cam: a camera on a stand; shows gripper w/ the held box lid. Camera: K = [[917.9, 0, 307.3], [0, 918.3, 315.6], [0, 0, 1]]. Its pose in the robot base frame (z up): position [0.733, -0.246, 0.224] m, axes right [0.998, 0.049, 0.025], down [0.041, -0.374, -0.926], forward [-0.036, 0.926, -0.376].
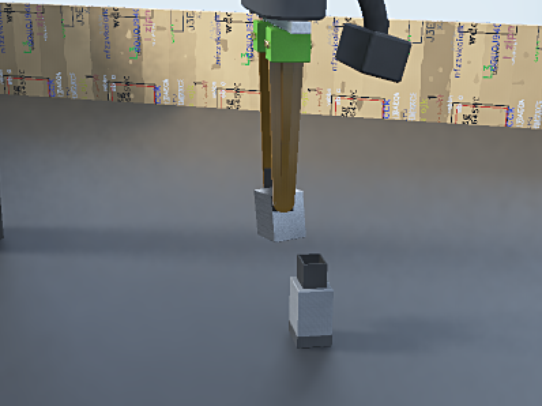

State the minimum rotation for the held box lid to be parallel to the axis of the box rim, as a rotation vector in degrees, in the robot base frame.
[4, 5, 0]
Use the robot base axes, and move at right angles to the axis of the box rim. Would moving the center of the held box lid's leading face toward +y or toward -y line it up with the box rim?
-y
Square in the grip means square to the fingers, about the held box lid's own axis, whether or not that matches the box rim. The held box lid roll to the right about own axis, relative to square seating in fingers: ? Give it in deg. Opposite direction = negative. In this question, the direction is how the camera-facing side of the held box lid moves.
15
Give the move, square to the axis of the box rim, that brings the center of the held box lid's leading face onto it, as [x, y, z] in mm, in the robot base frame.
[20.0, -25.2, 0.0]
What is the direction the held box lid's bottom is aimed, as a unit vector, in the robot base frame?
[0.09, -0.06, -0.99]
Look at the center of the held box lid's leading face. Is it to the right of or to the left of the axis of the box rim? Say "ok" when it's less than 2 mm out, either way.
left
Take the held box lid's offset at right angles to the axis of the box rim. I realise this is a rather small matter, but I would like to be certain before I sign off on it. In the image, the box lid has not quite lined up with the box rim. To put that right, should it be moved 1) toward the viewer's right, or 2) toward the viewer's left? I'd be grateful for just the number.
1
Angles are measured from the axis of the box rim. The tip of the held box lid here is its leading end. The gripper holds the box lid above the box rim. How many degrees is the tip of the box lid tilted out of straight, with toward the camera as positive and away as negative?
+4°
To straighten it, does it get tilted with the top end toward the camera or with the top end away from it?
Top toward
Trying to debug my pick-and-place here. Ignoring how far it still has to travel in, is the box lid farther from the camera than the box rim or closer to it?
Farther
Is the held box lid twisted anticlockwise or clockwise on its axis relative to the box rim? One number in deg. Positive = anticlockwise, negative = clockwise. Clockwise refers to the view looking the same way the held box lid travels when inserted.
14
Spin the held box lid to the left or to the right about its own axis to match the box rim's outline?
left
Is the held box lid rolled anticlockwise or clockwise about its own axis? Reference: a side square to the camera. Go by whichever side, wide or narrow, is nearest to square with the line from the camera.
anticlockwise
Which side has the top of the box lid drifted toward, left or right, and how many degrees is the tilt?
Left, 5°
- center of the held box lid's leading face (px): [281, 236]
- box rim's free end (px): [312, 258]
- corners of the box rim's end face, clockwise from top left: [297, 254], [320, 253], [327, 263], [303, 264]
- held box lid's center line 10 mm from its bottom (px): [280, 220]
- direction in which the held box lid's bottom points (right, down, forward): [0.07, 0.95, 0.31]
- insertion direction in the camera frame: [-0.02, 0.93, 0.38]
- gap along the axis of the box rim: 5.5 mm
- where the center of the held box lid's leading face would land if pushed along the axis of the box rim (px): [281, 244]
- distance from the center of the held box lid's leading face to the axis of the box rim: 32.2 mm
